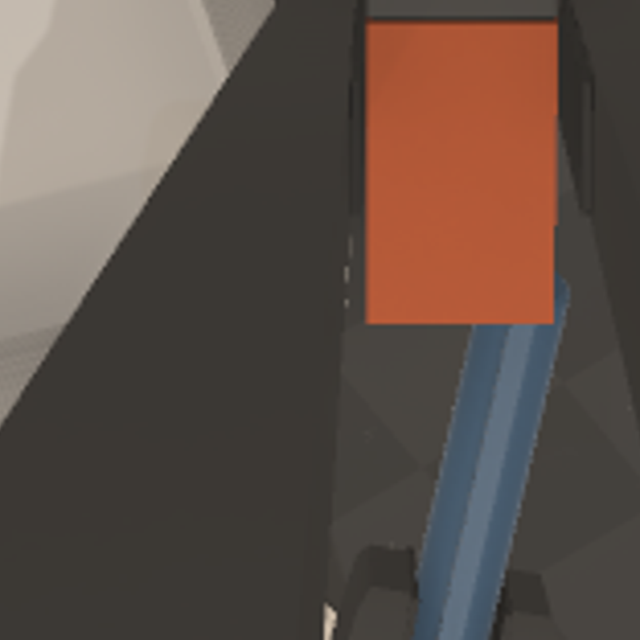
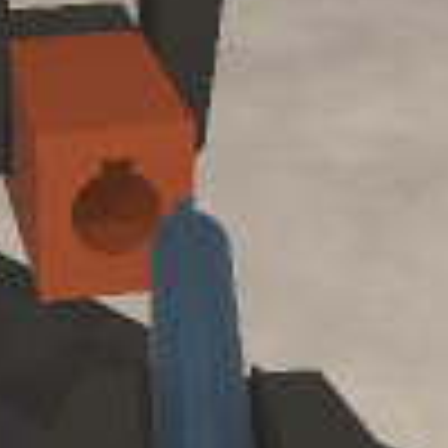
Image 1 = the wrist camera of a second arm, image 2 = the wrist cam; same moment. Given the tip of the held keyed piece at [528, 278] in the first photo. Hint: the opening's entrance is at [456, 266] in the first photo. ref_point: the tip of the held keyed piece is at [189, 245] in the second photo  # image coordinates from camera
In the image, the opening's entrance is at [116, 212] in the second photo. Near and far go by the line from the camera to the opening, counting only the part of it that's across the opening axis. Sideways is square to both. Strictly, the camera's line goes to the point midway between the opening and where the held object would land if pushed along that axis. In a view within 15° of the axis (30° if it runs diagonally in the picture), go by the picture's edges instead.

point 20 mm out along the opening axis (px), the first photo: [455, 472]
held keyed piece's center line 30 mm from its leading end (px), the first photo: [460, 573]
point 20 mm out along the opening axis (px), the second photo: [160, 313]
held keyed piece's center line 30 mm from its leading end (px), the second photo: [200, 415]
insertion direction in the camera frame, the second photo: [-0.18, -0.33, 0.93]
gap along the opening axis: 2.8 mm
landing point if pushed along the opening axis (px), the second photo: [182, 232]
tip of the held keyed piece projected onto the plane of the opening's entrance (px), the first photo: [528, 249]

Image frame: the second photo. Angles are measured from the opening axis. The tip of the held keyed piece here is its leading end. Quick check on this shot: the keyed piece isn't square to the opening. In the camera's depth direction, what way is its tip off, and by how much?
Away from the camera, 5°

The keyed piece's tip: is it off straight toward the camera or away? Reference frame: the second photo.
Away, by 5°.

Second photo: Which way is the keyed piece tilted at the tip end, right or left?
Right

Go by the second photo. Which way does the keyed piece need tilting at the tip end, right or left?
Left

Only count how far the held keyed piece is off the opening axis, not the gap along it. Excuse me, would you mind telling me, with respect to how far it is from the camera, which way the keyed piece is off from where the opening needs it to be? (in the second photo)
Too far from the camera

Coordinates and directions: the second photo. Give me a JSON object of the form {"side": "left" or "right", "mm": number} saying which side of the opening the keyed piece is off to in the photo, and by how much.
{"side": "right", "mm": 4.9}

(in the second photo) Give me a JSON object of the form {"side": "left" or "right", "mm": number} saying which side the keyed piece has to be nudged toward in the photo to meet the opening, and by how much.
{"side": "left", "mm": 4.9}

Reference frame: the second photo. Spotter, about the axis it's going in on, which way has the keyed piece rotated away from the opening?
Counterclockwise

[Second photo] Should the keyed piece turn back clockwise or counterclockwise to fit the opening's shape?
clockwise
